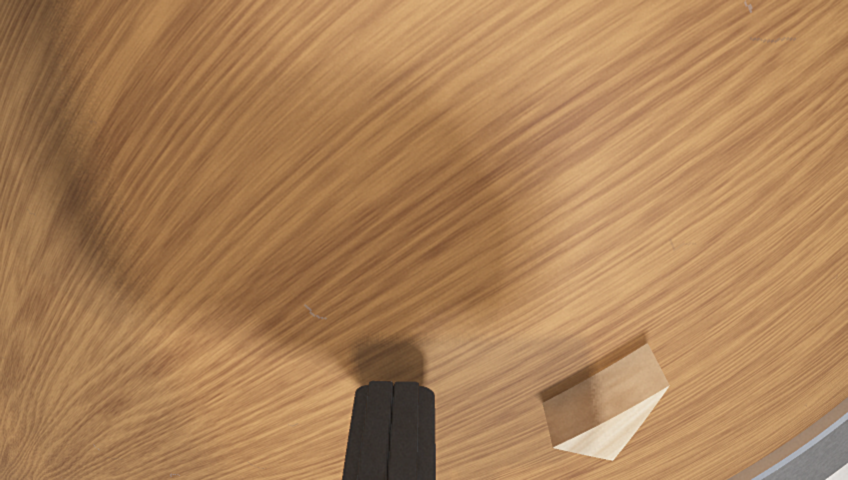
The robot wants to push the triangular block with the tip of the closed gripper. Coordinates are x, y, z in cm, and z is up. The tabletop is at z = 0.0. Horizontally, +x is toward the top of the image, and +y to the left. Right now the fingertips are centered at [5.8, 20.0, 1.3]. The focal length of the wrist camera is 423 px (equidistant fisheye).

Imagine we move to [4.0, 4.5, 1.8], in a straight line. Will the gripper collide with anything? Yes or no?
Yes

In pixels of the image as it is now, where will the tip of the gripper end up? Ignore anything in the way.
[760, 406]

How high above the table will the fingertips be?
1.8 cm
